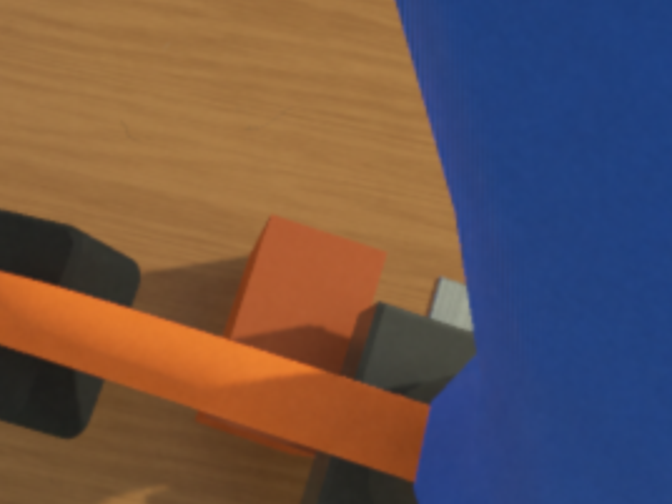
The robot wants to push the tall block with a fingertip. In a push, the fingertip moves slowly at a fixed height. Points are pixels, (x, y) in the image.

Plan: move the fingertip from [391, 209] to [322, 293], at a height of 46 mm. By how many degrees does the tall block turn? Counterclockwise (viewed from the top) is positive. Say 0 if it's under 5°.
0
